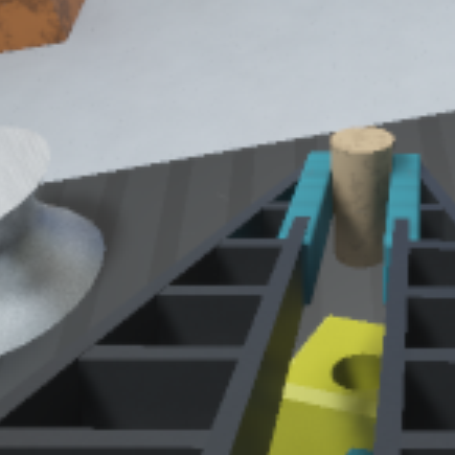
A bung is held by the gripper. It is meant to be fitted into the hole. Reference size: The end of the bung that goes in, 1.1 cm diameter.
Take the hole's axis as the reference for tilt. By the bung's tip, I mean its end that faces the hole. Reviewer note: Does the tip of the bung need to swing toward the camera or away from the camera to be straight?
The tip needs to swing 5° toward the camera.

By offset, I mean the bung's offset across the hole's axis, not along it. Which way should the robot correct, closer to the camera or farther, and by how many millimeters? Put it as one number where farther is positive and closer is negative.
-4 mm

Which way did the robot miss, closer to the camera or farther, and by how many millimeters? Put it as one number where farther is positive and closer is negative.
+4 mm

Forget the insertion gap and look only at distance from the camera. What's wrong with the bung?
Too far from the camera.
